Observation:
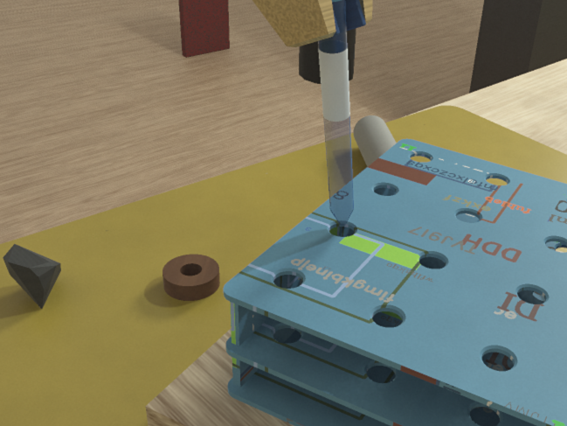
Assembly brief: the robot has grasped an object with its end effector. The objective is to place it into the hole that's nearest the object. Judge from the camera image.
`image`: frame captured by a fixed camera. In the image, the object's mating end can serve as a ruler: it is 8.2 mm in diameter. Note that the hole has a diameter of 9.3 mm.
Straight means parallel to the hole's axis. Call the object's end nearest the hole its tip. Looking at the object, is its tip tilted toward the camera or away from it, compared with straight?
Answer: away
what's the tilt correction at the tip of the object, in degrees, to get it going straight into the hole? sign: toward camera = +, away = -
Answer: +9°
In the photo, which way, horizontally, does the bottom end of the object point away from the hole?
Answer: Right
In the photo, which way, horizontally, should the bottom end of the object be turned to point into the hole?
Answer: Left
